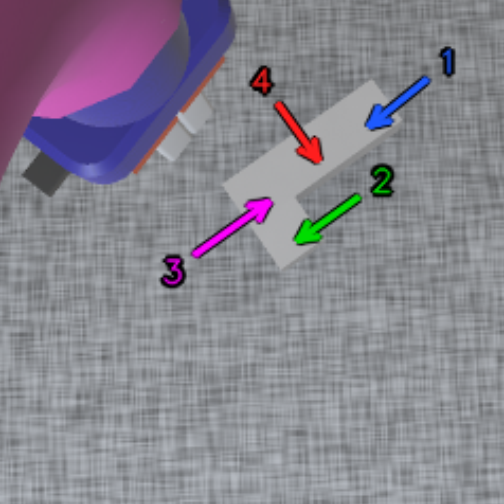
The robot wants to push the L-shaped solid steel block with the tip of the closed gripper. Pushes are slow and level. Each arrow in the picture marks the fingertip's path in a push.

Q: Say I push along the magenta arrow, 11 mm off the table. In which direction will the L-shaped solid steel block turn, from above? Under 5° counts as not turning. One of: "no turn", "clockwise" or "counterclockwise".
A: no turn
